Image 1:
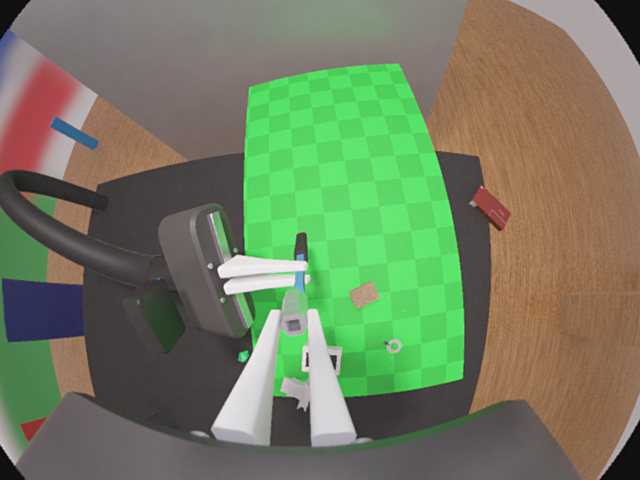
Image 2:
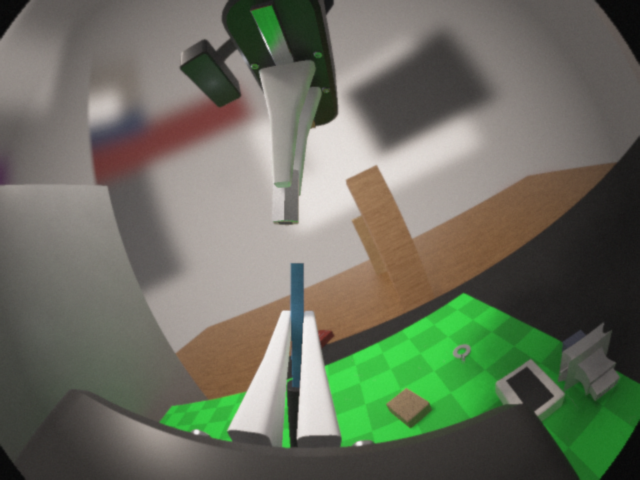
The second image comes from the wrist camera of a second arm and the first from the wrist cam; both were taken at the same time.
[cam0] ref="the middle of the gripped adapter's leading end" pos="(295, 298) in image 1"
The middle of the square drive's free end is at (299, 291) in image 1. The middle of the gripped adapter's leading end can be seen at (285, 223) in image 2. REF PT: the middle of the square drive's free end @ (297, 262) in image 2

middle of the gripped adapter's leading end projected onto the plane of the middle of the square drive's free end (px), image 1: (296, 283)
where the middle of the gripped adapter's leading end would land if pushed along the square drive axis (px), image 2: (285, 262)
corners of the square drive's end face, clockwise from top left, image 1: (293, 287), (303, 286), (304, 294), (295, 295)
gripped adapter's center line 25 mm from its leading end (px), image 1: (293, 323)
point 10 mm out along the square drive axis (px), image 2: (297, 242)
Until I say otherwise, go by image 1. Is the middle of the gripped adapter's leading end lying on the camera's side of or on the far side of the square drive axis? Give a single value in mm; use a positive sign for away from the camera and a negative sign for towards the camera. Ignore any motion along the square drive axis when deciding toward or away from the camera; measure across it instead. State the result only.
-5
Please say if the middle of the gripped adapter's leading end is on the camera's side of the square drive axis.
yes
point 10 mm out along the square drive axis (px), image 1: (299, 298)
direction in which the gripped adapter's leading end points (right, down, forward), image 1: [-0.03, -0.28, 0.96]
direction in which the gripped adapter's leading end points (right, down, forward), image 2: [0.00, 1.00, -0.09]
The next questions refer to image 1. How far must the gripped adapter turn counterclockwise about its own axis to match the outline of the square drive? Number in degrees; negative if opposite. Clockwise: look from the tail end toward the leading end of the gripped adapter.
+1
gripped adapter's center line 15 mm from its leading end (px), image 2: (286, 194)
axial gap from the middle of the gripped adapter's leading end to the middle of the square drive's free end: 20 mm
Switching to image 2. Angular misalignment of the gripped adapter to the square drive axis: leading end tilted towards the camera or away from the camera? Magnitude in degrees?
0 deg
